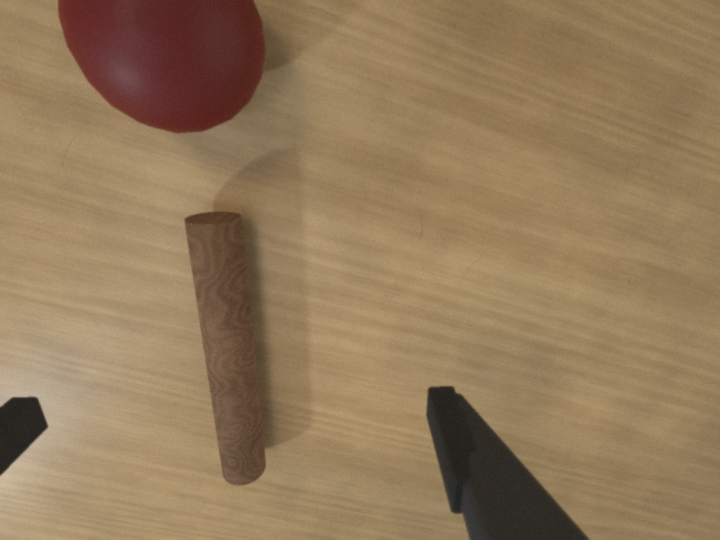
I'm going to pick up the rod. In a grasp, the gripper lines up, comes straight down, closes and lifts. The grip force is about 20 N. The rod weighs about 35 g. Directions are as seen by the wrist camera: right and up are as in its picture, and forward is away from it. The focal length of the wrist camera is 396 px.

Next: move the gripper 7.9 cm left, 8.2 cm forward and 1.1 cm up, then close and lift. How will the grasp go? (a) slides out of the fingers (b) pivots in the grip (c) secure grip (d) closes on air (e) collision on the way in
e

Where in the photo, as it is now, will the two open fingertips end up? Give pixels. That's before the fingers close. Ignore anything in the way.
[15, 325] and [231, 320]

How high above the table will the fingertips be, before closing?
0.9 cm

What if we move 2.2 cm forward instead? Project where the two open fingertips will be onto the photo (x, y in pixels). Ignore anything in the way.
[100, 386] and [415, 378]
